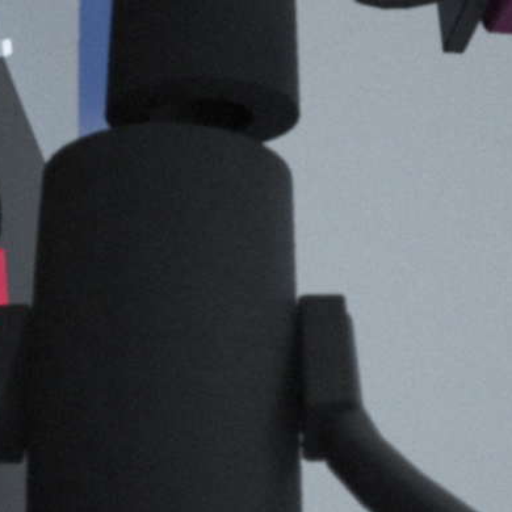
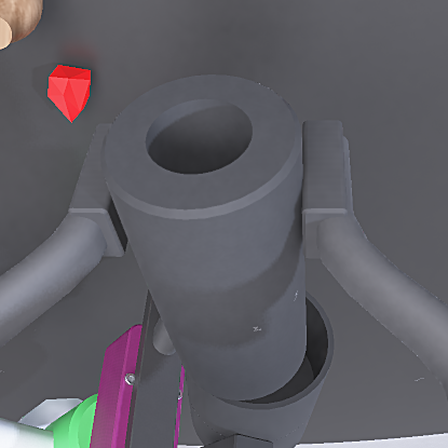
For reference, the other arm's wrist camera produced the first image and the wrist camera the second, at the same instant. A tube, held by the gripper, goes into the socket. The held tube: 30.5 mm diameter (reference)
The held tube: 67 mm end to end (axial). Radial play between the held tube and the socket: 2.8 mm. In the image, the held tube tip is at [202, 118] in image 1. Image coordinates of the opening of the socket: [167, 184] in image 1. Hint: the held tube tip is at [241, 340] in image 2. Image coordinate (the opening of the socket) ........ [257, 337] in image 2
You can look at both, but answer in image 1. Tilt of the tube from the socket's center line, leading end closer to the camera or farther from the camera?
farther

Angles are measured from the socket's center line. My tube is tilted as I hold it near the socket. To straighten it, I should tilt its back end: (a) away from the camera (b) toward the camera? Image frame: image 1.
a

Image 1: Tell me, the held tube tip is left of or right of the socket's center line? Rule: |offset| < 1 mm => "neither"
right

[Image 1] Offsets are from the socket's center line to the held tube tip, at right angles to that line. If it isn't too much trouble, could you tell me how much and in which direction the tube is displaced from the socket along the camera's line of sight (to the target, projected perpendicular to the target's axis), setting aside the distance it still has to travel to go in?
4.8 mm toward the camera

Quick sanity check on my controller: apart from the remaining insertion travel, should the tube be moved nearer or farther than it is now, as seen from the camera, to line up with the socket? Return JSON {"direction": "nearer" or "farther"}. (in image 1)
{"direction": "farther"}
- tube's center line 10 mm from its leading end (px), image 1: [202, 62]
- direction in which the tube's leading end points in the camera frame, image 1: [0.02, 1.00, -0.06]
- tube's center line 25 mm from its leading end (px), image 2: [229, 285]
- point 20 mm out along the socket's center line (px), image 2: [262, 298]
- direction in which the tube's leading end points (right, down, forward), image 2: [-0.01, 0.69, 0.73]
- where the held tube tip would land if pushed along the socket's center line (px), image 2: [240, 357]
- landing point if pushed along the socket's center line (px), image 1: [201, 171]
